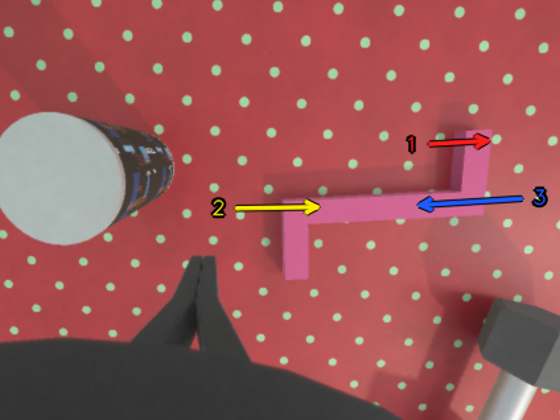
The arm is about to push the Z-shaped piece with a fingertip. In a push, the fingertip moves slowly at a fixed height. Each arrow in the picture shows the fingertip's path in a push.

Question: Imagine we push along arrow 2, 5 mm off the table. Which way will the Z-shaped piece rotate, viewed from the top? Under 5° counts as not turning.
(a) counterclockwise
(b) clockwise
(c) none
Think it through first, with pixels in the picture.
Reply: The push goes from (236, 208) to (316, 207).
In the picture, it goes mostly right.
The center of mass is at (379, 206).
The push's line passes through the center of mass.
Pushing right, through the center of mass, slides it with almost no turn.
Answer: c
